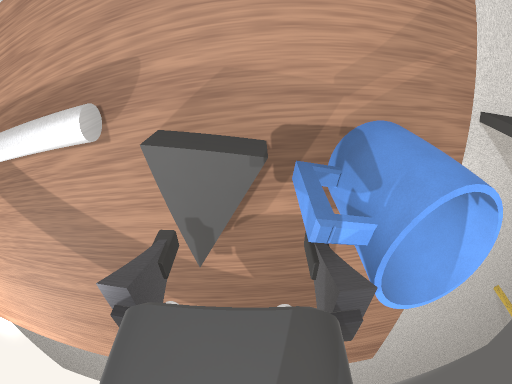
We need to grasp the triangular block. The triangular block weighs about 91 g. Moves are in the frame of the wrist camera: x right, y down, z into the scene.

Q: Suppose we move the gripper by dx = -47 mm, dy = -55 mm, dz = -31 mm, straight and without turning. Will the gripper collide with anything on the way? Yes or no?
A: Yes

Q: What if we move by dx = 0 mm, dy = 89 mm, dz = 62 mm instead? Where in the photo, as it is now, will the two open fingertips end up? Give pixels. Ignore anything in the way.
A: (207, 326) and (285, 327)

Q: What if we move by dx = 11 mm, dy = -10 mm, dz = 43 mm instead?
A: (211, 213) and (308, 212)

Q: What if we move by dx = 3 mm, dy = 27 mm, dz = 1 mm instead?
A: (186, 285) and (307, 285)
